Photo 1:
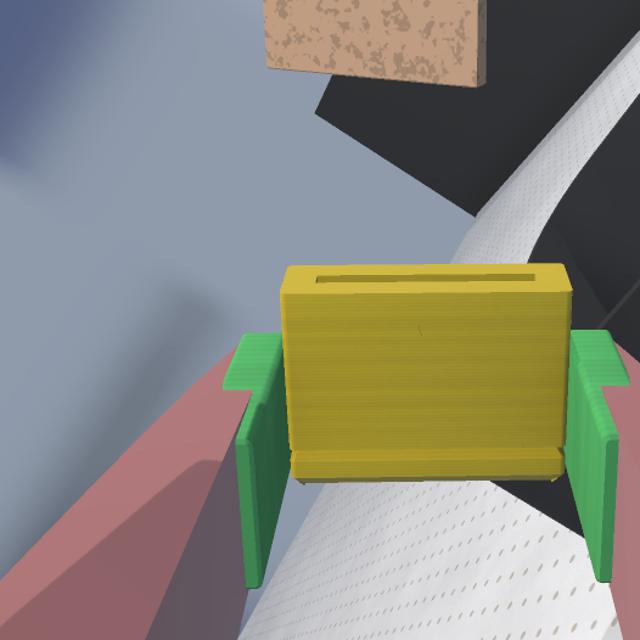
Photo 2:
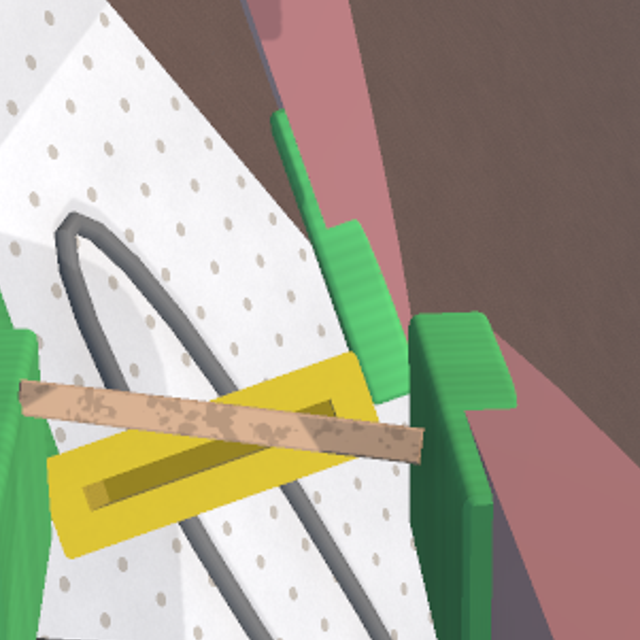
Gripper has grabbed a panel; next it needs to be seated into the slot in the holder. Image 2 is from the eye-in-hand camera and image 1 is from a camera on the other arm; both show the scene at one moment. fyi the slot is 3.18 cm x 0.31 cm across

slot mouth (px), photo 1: (426, 278)
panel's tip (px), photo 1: (372, 76)
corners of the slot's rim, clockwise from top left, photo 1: (317, 275), (535, 273), (536, 280), (315, 282)
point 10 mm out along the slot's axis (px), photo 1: (425, 211)
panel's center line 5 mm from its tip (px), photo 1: (372, 37)
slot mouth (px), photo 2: (210, 455)
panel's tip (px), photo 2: (249, 419)
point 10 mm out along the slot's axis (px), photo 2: (206, 457)
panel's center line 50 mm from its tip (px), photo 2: (225, 421)
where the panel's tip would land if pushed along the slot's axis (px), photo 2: (256, 417)
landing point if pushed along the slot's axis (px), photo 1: (378, 284)
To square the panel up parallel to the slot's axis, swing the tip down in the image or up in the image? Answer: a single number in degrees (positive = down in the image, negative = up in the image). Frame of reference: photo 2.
0
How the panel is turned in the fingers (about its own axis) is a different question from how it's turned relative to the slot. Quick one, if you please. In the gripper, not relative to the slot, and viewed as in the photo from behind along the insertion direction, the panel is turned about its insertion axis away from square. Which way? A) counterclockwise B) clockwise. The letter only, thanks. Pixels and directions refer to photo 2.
B
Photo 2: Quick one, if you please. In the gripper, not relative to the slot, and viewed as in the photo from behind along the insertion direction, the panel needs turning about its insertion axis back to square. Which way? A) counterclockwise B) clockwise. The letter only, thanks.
A
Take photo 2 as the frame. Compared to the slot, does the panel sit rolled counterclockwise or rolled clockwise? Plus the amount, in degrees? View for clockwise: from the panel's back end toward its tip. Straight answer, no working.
clockwise, 27 deg
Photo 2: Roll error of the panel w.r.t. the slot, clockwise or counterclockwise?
clockwise
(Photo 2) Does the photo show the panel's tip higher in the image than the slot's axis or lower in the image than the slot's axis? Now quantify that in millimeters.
higher, 5 mm
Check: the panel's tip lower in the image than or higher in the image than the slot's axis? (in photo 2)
higher
